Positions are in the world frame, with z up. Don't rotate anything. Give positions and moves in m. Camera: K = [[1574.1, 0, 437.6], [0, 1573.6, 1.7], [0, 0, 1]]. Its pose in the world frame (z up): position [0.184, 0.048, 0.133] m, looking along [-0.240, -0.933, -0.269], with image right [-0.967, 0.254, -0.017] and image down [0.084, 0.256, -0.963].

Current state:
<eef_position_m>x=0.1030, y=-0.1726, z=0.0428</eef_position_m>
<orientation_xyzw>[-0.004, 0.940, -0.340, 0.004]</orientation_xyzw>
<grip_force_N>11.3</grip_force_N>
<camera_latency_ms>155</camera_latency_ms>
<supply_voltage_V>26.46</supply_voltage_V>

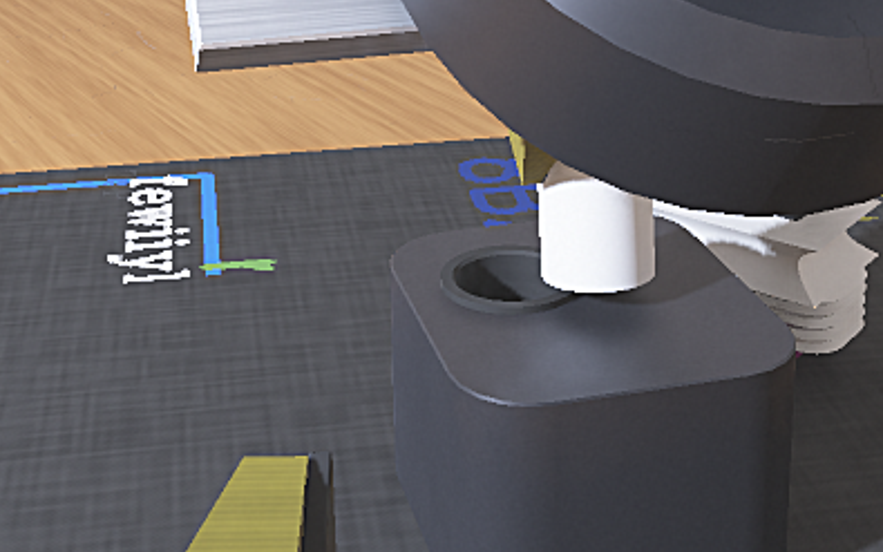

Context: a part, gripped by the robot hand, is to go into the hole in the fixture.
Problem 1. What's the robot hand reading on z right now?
0.0428
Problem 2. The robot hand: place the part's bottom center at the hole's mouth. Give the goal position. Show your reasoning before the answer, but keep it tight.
Now at x=0.1030, y=-0.1726, z=0.0428
Move by x=0.0121, y=-0.0081, z=-0.0023
x: 0.1030 + 0.0121 = 0.1151
y: -0.1726 - 0.0081 = -0.1807
z: 0.0428 - 0.0023 = 0.0405
Answer: x=0.1151, y=-0.1807, z=0.0405
